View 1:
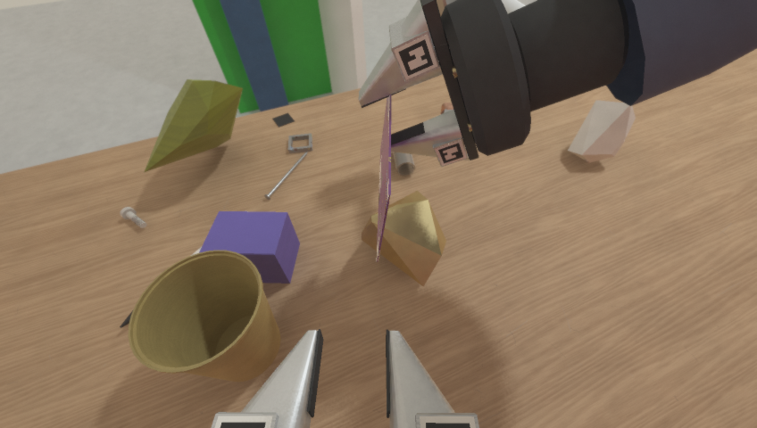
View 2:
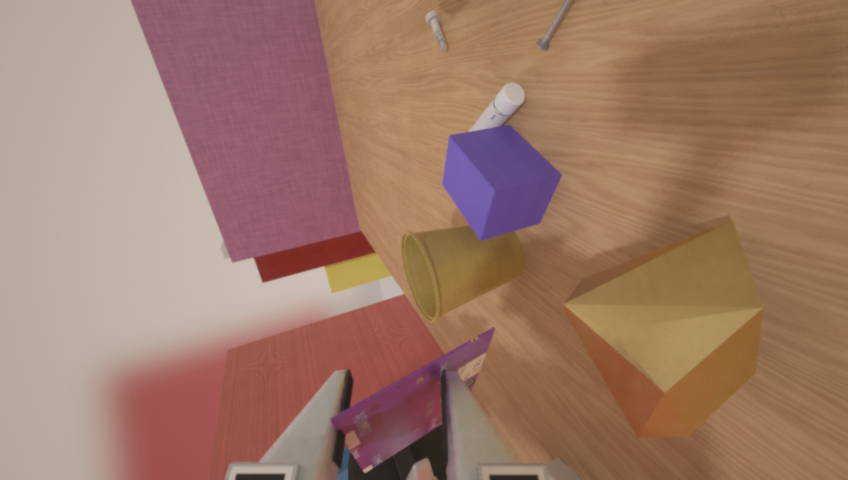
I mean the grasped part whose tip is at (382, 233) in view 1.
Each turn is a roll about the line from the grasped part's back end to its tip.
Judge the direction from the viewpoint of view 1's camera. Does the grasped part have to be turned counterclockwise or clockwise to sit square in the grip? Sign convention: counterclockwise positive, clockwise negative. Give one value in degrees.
30.0
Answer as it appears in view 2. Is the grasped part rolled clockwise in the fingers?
No
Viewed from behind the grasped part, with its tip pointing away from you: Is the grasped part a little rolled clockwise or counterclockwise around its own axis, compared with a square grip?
Counterclockwise
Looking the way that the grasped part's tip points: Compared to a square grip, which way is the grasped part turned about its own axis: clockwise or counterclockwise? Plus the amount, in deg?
Counterclockwise, 30.0°
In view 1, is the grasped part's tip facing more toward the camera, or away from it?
Toward
